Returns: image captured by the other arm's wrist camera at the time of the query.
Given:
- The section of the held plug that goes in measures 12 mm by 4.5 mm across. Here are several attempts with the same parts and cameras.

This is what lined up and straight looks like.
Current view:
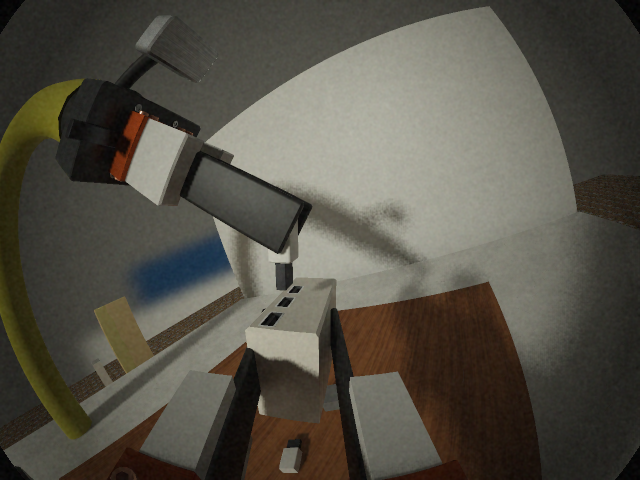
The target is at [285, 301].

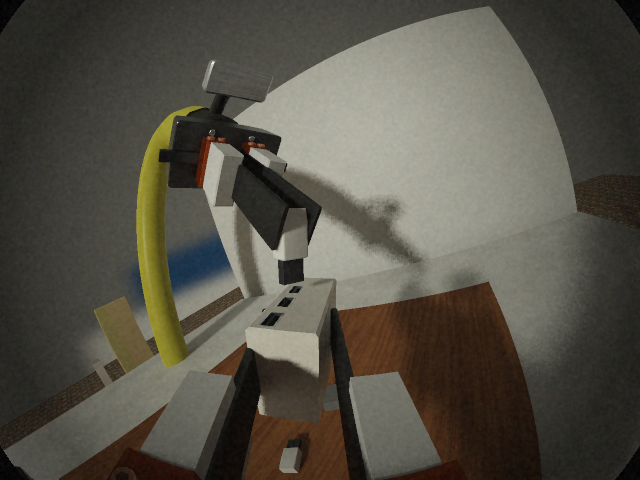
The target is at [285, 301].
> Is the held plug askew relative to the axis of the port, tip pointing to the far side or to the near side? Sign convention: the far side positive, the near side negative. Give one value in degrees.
-0.5
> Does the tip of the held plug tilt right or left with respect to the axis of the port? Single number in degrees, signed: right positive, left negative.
0.6
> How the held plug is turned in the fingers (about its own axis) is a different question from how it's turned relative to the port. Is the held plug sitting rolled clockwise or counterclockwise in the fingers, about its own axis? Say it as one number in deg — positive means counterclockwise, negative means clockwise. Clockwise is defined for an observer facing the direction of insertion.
0.0
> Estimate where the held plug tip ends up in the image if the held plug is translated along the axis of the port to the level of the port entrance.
[292, 295]
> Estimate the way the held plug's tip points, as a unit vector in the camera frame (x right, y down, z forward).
[0.02, 1.00, 0.09]
